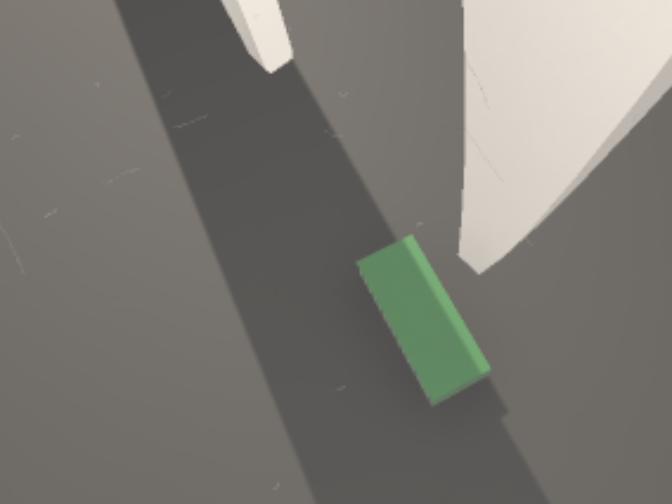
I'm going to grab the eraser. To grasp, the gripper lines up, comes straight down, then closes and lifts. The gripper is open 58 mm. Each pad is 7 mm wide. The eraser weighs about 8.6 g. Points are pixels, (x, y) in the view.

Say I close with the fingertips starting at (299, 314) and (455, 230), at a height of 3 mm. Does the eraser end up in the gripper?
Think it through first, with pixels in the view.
Way in: clear.
The fingers overlap it by 8 mm from their tips.
Width at the pads: 19 mm
Once gripped, the pads press on it head-on.
Weight: about 8.6 g
Center of mass: (421, 318), 23 mm horizontally from the middle of where it's gripped
The pads can hold that.
Answer: Yes
